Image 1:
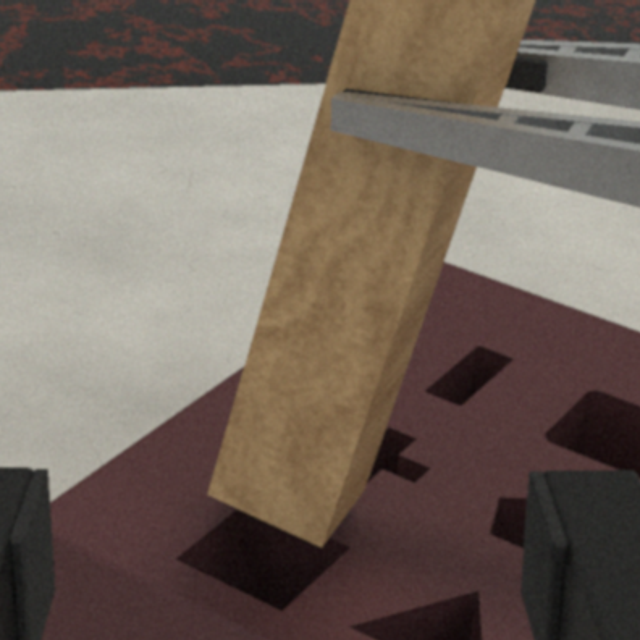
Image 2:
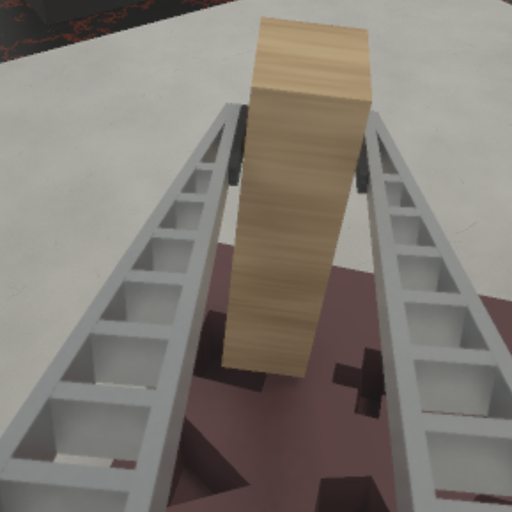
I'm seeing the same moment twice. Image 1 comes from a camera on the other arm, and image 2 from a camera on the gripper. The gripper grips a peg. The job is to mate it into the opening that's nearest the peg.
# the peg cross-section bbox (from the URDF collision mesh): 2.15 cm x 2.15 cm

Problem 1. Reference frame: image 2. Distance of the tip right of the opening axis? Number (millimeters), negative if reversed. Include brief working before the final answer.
Tip at (266, 333), opening at (233, 348)
Gap along the axis ≈ 7.1 mm
Pushed straight in, it lands at (266, 351)
Its miss has a component of 32.4 px right
Scale that way ≈ 3.62 px/mm
Offset = 32.4 / 3.62 = 9.0 mm
Answer: 9.0
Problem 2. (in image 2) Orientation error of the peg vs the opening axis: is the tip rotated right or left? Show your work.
Tip at (266, 333)
50 mm back along its center line: (286, 214)
If it were straight, that would be at (265, 188)
The difference has a component of 18.6 px right
At about 4.29 px/mm, that's 18.6 / 4.29 = 4.3 mm
Its back end leans asin(4.3 / 50) = 5° that way, so its tip points left
Answer: Left
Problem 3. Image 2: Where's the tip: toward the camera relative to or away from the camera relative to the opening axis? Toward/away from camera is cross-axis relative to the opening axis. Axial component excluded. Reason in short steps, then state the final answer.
Image 2: tip at (266, 333), opening at (233, 348)
Image 1: tip at (287, 492), opening at (264, 553)
Let g be the gap along the axis, d the offset away from image 2's camera, and s the offset to the right in image 2
s ≈ 8.9 mm
In image 2 it looks 3.4 mm out along the axis: 0.62 g + 0.78 d - 0.03 s = 3.4
In image 1 it looks 3.1 mm across the axis (right is positive): -0.97 d + 0.25 s = 3.1
Solving: g = 7.0 mm, d = -0.9 mm
Answer: Toward
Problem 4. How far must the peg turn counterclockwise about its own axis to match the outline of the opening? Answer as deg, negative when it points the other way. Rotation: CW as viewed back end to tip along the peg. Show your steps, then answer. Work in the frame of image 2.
Across its tip, its midline runs from (226, 328) to (305, 338)
Matched to the opening, that would run from (228, 321) to (304, 345)
So it's rolled about 11° counterclockwise
Answer: -11
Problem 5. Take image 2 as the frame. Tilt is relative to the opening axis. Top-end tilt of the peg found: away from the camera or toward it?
The top end is tilted 9° toward the camera.
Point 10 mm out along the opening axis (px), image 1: (268, 506)
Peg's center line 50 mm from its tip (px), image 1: (368, 238)
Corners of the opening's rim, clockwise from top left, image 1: (175, 559), (247, 500), (351, 547), (281, 611)
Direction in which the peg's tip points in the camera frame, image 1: [-0.26, 0.83, 0.50]
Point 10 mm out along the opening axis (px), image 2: (232, 323)
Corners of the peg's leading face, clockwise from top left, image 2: (231, 293), (306, 302), (304, 377), (221, 366)
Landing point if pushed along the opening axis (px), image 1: (284, 525)
